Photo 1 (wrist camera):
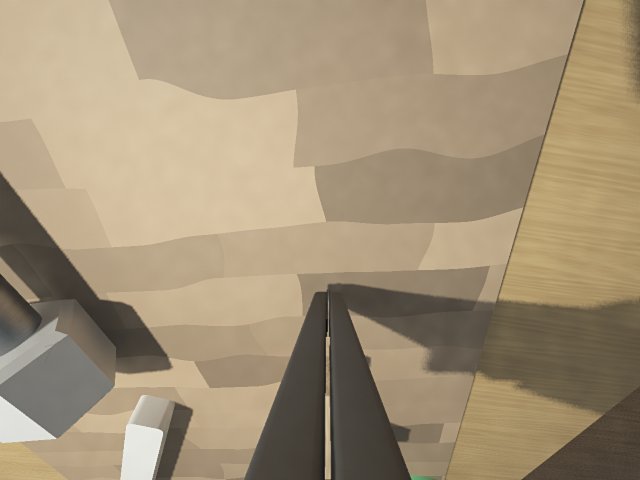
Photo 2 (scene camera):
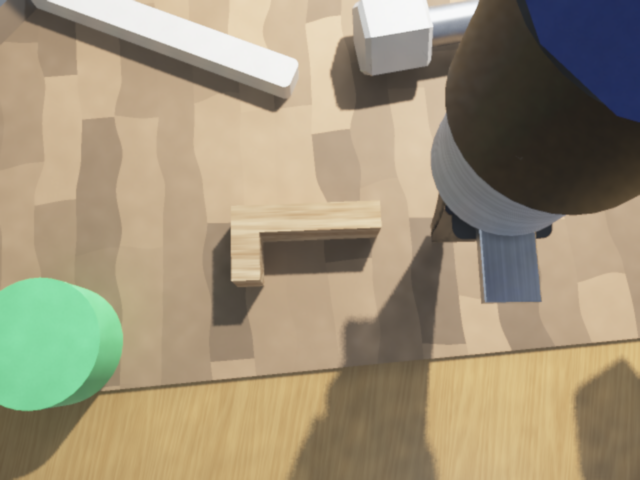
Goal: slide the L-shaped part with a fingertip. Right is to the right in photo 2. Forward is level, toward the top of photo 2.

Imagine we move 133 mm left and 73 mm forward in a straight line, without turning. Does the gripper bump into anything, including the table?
Yes
